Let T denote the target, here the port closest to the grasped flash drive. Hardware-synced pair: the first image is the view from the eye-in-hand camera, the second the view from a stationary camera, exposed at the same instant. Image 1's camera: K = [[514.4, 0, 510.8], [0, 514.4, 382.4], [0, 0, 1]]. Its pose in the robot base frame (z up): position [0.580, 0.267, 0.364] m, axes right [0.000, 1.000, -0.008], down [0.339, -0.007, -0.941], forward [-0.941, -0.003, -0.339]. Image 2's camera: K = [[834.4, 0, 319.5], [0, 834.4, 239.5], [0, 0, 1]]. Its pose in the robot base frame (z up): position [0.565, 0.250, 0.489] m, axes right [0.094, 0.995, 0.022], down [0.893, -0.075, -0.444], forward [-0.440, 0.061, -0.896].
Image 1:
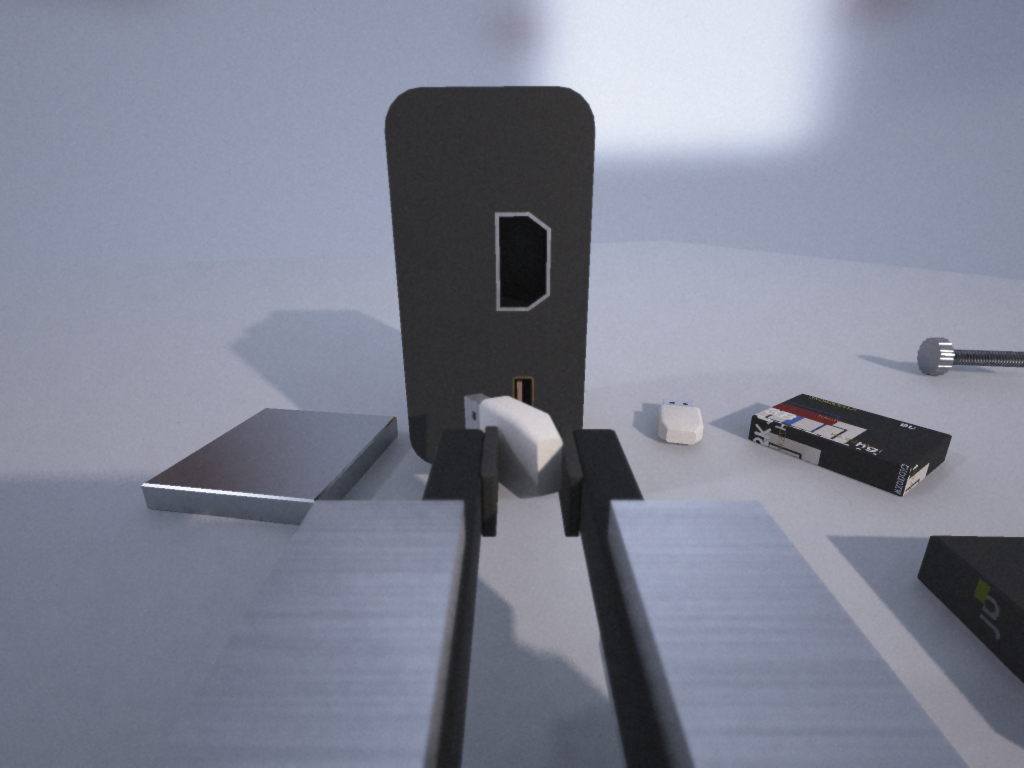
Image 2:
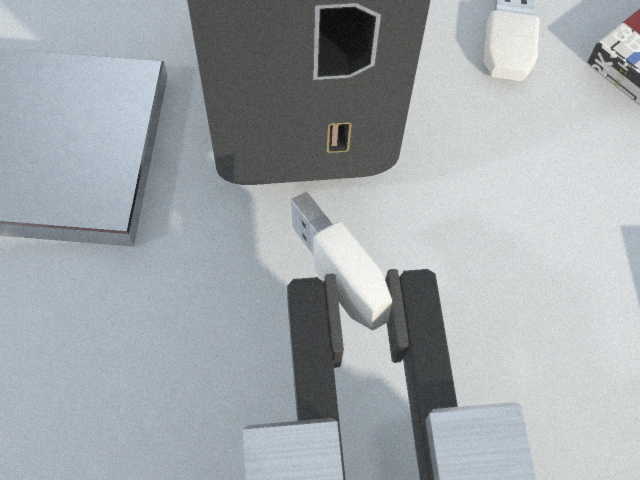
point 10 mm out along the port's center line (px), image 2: (343, 171)
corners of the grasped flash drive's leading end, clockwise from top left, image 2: (290, 199), (306, 190), (308, 220), (292, 228)
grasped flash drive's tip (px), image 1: (474, 419)
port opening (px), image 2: (338, 137)
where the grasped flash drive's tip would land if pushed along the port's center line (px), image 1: (479, 386)
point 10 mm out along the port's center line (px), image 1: (523, 414)
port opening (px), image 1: (523, 399)
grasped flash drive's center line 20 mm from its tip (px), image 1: (514, 444)

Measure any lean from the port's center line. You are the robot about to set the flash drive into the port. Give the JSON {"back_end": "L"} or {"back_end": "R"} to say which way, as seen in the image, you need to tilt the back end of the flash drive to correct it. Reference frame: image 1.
{"back_end": "L"}

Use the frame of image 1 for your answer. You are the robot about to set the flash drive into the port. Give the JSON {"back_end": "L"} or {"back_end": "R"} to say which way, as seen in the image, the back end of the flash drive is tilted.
{"back_end": "R"}

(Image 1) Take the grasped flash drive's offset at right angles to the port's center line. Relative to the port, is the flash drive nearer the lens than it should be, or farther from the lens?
Nearer
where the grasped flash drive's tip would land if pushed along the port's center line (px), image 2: (292, 132)
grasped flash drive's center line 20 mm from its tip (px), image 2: (346, 270)
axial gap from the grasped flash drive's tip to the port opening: 22 mm
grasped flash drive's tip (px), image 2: (299, 209)

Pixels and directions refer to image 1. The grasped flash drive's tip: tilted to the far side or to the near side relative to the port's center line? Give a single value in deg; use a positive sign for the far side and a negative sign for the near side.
9

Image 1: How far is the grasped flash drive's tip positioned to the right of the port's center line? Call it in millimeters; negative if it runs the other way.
-12

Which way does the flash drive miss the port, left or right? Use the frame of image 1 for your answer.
left

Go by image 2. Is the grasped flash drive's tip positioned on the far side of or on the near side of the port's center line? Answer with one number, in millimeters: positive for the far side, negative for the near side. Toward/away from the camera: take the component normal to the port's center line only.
-5

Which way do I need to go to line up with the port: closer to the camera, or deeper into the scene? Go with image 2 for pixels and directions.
Deeper into the scene.
